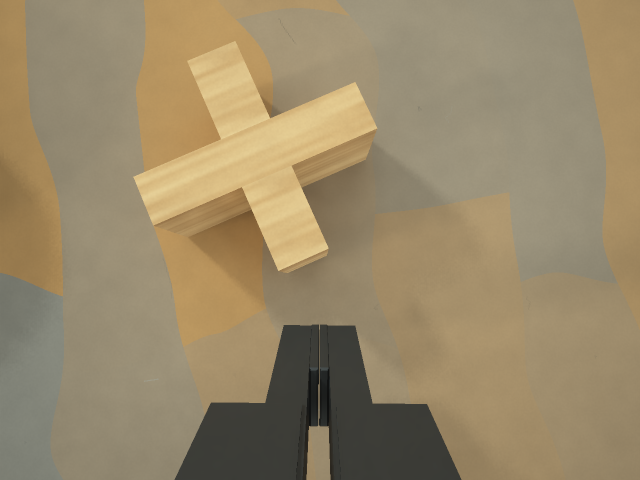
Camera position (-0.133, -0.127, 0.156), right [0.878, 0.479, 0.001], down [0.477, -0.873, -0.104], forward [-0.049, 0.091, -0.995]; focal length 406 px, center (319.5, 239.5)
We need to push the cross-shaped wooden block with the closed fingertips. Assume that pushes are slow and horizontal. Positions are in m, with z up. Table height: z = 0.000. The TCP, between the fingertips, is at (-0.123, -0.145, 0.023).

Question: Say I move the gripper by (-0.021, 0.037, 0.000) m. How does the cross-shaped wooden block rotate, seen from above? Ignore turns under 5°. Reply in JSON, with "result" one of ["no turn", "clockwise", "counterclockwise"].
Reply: {"result": "counterclockwise"}

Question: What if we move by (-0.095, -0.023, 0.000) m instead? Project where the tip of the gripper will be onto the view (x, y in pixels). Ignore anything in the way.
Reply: (31, 269)

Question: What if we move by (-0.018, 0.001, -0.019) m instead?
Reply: (278, 313)

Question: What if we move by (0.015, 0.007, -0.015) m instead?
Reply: (366, 345)

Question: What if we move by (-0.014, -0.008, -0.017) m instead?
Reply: (276, 341)

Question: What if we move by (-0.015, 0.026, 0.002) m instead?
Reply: (317, 252)
